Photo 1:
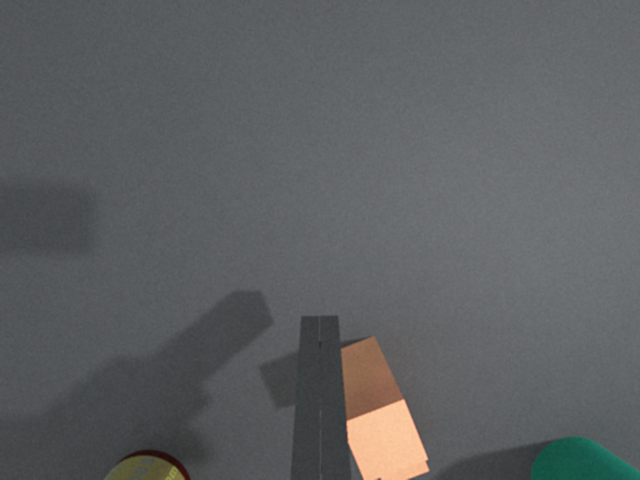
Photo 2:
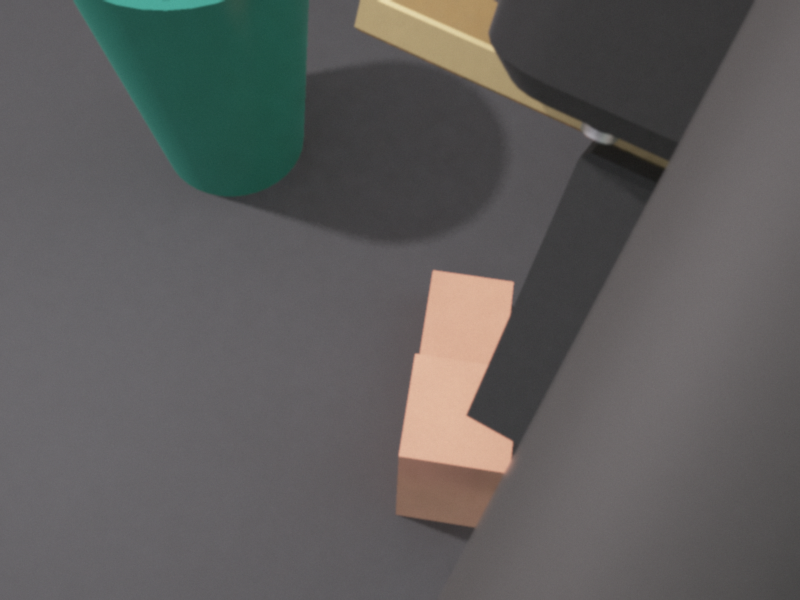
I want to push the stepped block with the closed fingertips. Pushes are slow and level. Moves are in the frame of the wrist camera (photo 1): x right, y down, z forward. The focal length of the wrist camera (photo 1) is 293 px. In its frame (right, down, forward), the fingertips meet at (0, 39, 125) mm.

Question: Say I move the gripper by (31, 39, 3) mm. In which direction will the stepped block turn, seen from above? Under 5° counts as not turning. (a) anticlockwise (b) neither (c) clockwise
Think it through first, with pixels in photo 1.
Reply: The push goes from (319, 331) to (391, 419).
In photo 1, it goes mostly down.
The center of mass is at (377, 407). Projected to the push's height, it's at (389, 449).
The push's line passes right of the center of mass.
Pushing down, right of the center of mass, turns it clockwise.
Answer: c

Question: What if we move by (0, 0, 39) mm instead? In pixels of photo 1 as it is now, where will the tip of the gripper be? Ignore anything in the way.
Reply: (319, 309)

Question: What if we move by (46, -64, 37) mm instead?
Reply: (403, 195)

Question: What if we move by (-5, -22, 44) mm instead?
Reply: (311, 268)
